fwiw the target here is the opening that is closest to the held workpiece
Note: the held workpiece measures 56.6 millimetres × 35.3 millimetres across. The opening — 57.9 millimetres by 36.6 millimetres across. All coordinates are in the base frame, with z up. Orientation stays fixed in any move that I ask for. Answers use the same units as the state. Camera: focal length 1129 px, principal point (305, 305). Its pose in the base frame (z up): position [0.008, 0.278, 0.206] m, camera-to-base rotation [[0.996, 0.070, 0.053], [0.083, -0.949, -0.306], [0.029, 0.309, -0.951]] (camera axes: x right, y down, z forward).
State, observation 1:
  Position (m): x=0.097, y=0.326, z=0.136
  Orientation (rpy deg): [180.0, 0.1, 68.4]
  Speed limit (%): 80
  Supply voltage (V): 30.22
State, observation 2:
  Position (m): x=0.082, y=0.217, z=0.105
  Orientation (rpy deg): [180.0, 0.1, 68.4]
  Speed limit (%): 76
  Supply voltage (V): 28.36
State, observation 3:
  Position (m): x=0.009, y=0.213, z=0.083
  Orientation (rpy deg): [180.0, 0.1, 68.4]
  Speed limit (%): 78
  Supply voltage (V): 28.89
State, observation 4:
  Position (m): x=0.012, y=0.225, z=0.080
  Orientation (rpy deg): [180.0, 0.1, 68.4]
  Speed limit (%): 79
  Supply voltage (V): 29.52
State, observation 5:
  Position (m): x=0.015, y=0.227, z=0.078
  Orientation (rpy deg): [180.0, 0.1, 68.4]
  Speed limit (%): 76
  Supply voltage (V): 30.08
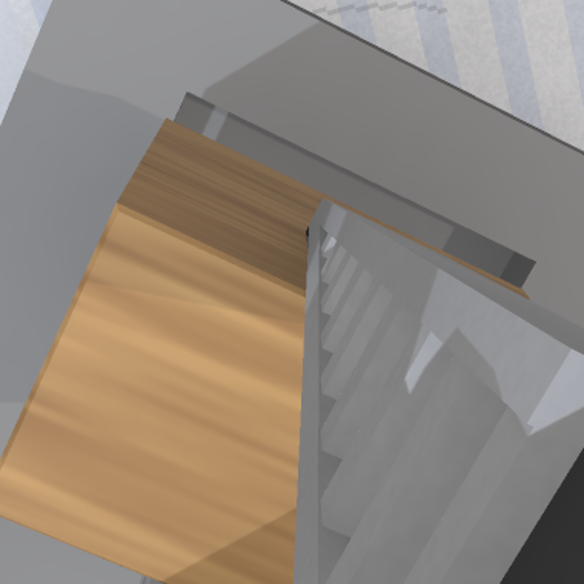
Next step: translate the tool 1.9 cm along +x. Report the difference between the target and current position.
x=0.019, y=0.000, z=0.000
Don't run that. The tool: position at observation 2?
x=0.082, y=0.217, z=0.105
